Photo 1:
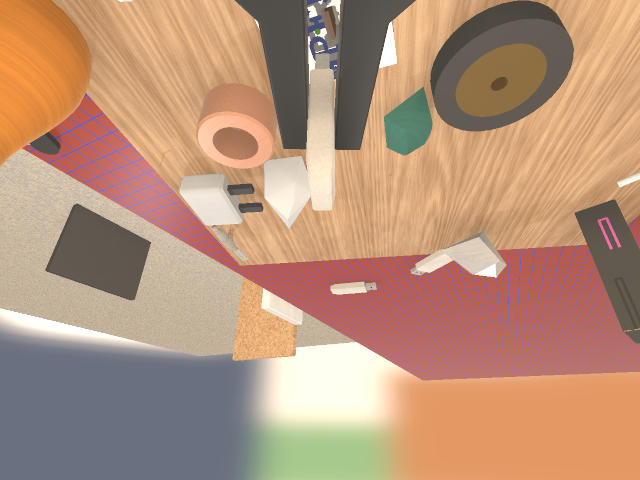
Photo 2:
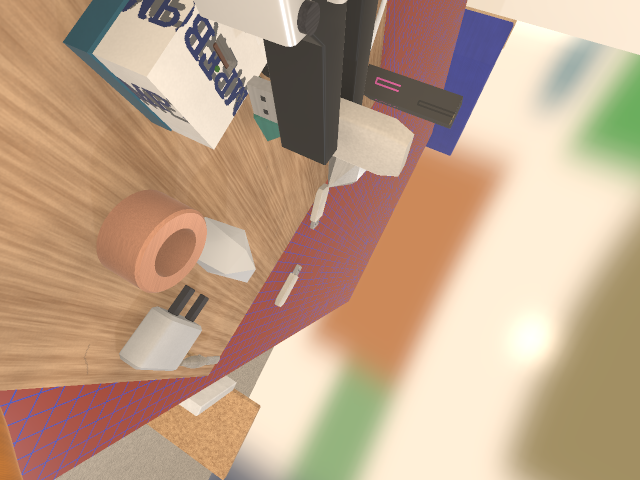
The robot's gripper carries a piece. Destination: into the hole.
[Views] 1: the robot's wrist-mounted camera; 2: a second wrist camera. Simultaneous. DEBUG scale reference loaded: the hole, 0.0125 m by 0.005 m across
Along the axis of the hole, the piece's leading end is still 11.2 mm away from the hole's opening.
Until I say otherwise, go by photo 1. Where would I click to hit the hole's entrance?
[332, 26]

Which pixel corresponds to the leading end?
[323, 70]

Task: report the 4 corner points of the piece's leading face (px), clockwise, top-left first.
[315, 53], [329, 52], [330, 85], [317, 85]

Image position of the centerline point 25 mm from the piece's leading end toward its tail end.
[322, 122]

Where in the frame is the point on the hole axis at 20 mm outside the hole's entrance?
[333, 63]

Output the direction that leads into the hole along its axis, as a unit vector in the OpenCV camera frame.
[0.01, -0.88, 0.48]

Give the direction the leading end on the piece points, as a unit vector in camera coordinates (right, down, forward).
[0.01, -0.88, 0.48]

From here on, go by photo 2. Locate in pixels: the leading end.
[253, 95]

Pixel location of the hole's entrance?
[225, 54]

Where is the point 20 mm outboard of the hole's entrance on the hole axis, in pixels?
[279, 75]

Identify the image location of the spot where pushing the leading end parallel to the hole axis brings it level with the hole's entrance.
[225, 83]

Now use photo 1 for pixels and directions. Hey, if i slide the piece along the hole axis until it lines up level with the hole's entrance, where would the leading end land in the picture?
[323, 50]

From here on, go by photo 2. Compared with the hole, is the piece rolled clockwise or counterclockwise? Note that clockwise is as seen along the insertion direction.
Clockwise

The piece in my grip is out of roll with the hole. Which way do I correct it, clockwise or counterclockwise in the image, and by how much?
Counterclockwise, by 15°.

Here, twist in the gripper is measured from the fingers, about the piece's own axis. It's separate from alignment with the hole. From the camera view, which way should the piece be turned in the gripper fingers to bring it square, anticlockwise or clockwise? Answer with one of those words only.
clockwise

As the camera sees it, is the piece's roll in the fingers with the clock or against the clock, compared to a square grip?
against the clock

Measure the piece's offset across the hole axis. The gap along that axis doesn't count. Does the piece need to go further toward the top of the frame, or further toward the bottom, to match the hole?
Further toward the top

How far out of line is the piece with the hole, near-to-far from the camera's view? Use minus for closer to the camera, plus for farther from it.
+3 mm

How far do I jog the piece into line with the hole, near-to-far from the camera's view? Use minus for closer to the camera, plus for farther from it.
-3 mm
